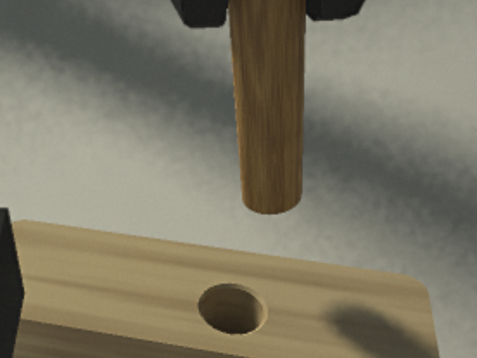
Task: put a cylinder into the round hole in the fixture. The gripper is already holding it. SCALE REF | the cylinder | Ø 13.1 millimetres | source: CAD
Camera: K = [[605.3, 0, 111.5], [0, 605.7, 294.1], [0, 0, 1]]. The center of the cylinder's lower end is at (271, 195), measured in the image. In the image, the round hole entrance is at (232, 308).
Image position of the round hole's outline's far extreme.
(237, 286)
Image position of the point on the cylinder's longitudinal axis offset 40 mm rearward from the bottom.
(267, 21)
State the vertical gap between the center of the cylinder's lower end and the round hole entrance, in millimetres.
21.2 mm
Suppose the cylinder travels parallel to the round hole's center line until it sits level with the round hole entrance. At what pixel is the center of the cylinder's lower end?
(255, 262)
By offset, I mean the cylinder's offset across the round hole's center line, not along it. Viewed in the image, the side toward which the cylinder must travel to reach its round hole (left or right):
Left
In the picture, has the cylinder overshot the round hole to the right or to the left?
It has overshot to the right.
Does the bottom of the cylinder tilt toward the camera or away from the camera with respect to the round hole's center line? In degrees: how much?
Away, 4°
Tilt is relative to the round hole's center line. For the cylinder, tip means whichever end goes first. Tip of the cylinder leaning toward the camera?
No
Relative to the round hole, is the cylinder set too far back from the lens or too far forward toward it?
Too far back from the lens, 16.8 mm.
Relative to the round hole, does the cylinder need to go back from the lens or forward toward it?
Forward toward the lens, 16.8 mm.
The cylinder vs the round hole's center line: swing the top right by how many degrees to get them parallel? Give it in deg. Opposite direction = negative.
11
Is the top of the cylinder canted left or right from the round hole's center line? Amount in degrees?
Left, 11°
